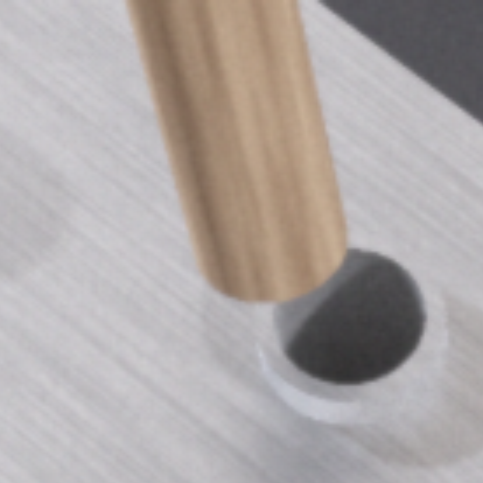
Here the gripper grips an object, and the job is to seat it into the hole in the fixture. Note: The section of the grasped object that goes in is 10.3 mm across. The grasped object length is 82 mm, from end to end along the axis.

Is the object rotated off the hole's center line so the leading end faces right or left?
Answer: right
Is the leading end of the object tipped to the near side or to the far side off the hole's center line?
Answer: near side
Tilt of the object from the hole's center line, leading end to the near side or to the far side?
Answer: near side
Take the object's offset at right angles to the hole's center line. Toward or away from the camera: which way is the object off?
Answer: Toward the camera
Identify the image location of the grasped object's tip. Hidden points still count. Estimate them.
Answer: [271, 242]
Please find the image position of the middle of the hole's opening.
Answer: [349, 316]
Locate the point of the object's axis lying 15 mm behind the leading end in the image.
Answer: [232, 84]
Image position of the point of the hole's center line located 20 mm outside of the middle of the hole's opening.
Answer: [326, 163]
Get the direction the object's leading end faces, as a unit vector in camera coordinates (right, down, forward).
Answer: [0.08, 0.49, 0.87]
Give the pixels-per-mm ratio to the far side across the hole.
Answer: 12.7
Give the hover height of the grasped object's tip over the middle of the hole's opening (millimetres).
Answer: 13
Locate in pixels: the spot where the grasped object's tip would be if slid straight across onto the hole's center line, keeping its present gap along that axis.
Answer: [335, 221]
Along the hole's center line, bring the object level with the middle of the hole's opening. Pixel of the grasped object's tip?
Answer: [288, 337]
